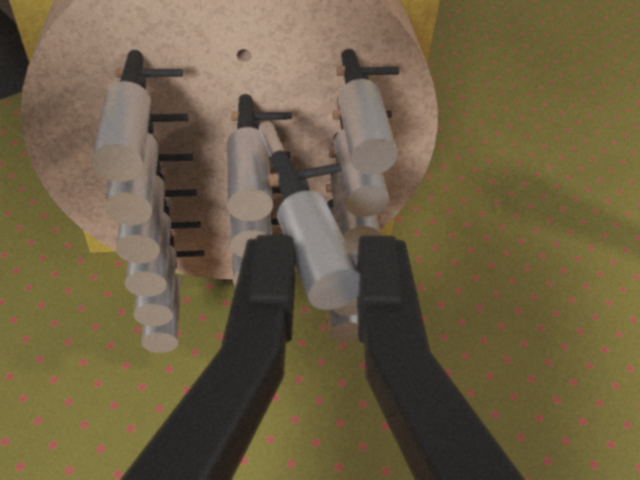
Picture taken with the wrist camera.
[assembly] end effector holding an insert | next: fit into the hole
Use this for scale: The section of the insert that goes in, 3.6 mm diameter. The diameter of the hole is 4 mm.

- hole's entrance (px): (243, 55)

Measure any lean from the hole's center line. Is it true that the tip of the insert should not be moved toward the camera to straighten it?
No

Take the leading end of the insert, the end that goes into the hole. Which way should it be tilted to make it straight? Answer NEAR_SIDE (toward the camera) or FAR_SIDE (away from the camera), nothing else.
NEAR_SIDE

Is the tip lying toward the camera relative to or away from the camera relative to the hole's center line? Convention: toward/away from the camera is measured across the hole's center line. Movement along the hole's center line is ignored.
away
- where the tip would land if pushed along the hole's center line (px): (261, 70)
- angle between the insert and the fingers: 18°
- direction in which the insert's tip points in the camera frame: [-0.29, -0.66, 0.69]
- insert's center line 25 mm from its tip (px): (293, 190)
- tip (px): (265, 127)

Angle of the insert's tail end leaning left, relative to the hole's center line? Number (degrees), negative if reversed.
-11

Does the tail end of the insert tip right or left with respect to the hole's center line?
right
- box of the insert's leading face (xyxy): [258, 121, 273, 133]
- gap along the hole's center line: 25 mm
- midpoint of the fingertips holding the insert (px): (325, 257)

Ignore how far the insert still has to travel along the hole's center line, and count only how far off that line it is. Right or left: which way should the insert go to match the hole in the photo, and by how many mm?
Left, 4 mm

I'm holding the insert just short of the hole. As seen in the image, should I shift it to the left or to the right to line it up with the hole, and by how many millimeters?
To the left, 4 mm
